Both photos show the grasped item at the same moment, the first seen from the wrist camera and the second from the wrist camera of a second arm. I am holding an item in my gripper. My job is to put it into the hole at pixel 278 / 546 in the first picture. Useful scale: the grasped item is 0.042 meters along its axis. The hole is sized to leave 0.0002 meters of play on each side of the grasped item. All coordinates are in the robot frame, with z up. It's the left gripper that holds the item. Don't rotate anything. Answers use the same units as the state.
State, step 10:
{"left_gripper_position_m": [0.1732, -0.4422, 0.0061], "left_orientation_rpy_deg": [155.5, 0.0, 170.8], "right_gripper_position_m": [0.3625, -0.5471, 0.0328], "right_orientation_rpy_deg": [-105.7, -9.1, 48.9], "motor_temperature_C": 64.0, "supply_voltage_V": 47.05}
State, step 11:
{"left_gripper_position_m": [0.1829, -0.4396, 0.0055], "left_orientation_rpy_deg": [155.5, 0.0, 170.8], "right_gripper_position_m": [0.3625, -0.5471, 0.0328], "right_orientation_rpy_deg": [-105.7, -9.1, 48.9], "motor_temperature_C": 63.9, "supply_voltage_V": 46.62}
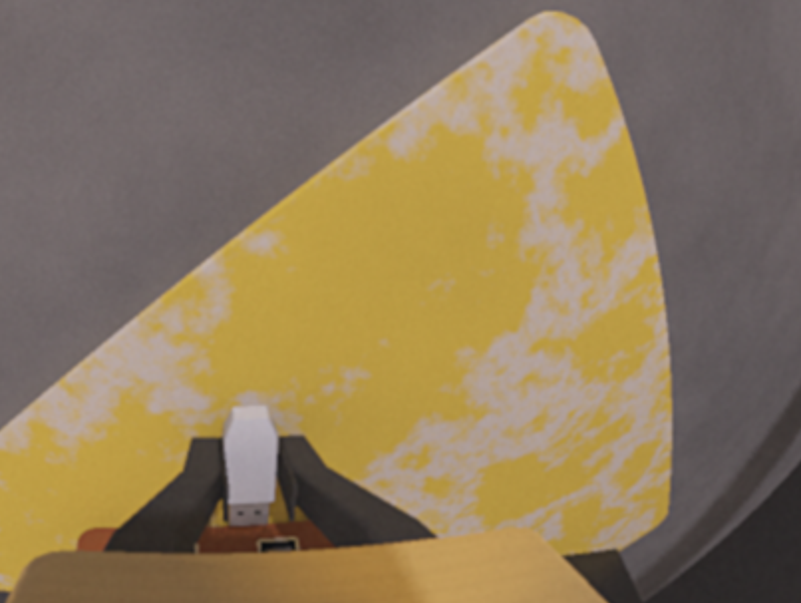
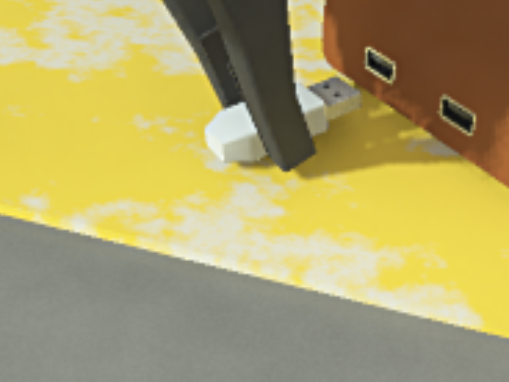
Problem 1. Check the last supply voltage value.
46.62 V
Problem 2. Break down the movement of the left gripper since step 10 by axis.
[0.0097, 0.0026, -0.0006]
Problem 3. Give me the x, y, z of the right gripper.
[0.3625, -0.5471, 0.0328]
